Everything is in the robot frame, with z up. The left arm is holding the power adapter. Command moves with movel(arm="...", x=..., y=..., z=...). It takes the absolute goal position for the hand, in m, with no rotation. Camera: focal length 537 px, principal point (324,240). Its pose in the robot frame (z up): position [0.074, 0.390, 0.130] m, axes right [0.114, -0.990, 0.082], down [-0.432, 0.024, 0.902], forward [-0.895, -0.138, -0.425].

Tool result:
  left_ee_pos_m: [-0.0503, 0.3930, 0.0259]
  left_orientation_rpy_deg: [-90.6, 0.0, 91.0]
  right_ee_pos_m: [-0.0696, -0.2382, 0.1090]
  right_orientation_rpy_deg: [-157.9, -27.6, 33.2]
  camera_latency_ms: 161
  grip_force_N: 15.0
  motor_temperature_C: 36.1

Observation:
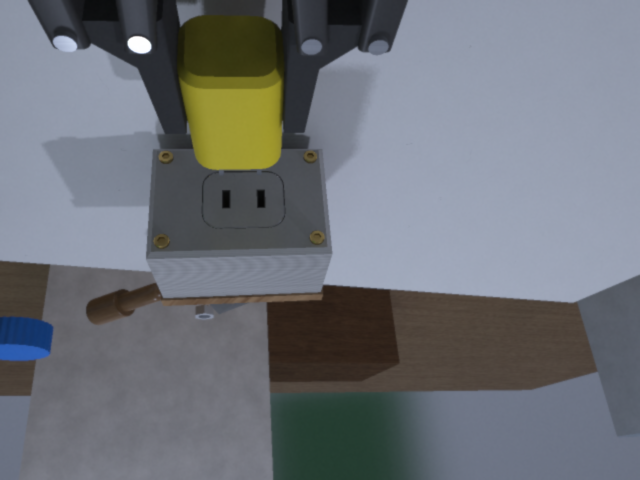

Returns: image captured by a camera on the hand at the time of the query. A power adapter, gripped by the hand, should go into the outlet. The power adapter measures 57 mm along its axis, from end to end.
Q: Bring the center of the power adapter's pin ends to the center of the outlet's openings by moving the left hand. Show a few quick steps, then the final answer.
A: Now at [-0.0503, 0.3930, 0.0259]
Move by [-0.0150, -0.0007, 0.0037]
x: -0.0503 - 0.0150 = -0.0653
y: 0.3930 - 0.0007 = 0.3923
z: 0.0259 + 0.0037 = 0.0296
So: movel(arm="left", x=-0.0653, y=0.3923, z=0.0296)

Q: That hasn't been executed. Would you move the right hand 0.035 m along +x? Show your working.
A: Now at [-0.0696, -0.2382, 0.1090]
Move by [0.0350, 0.0000, 0.0000]
x: -0.0696 + 0.0350 = -0.0346
y: -0.2382 + 0.0000 = -0.2382
z: 0.1090 + 0.0000 = 0.1090
So: movel(arm="right", x=-0.0346, y=-0.2382, z=0.1090)
